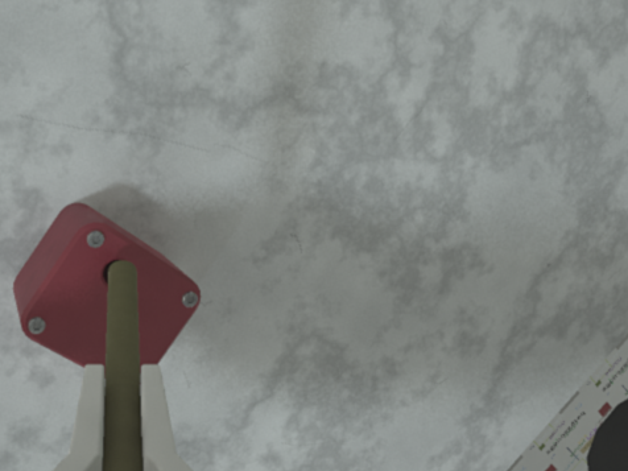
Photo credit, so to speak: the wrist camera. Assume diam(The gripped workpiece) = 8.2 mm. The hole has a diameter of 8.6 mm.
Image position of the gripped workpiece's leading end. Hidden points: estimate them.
[122, 270]
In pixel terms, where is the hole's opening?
[117, 273]
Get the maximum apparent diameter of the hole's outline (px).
28
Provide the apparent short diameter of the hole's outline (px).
26
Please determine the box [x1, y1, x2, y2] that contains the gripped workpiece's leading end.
[110, 260, 134, 279]
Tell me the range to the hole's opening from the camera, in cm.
17.2 cm
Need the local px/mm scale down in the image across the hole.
3.1
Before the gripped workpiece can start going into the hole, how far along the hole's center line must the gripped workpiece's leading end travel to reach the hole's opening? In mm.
8 mm
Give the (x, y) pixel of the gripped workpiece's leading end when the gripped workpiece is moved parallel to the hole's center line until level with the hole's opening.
[115, 262]
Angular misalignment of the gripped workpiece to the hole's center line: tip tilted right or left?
right
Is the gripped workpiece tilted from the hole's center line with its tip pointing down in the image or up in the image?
up
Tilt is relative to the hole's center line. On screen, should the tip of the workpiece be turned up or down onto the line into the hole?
down
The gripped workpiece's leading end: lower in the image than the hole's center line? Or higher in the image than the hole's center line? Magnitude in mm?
4 mm higher
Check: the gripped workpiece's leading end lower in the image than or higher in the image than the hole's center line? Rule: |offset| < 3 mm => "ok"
higher
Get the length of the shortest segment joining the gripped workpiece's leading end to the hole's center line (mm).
4
